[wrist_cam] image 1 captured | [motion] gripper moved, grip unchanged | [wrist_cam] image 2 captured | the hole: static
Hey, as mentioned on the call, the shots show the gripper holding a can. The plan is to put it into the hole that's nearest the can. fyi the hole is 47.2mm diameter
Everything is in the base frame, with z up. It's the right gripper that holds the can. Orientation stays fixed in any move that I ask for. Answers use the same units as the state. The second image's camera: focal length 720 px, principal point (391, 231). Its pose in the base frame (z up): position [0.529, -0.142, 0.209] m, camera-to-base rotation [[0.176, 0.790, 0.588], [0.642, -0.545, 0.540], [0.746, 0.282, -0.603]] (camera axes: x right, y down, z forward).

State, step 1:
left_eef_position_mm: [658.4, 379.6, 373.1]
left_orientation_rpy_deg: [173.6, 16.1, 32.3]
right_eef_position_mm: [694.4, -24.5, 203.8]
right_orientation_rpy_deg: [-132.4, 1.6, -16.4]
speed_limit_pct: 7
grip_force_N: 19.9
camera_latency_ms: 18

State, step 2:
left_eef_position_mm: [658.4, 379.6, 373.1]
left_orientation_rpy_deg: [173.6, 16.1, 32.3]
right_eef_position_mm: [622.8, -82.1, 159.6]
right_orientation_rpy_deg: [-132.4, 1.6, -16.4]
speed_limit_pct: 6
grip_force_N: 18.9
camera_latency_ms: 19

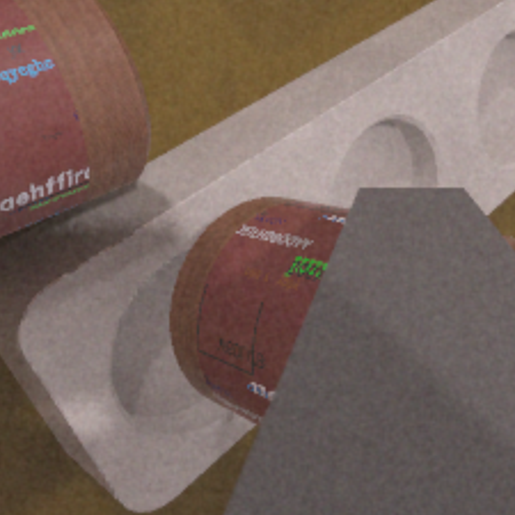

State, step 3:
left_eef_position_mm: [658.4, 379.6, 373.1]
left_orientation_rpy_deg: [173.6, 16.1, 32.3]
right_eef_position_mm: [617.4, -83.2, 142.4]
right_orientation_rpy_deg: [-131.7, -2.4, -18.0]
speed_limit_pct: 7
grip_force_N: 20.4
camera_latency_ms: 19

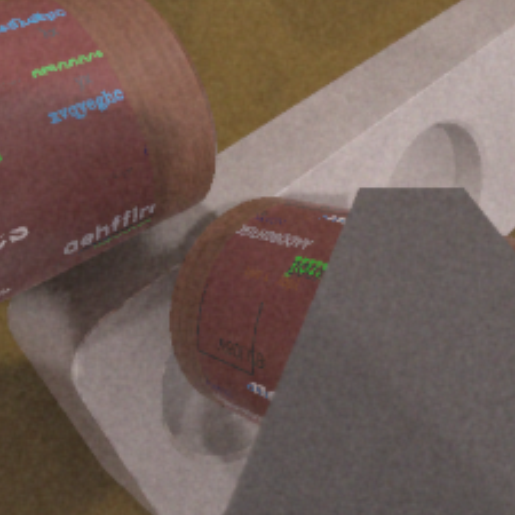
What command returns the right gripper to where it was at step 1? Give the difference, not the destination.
[77.0, 58.7, 61.4]
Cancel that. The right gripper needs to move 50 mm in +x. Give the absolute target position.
[667.4, -83.2, 142.4]
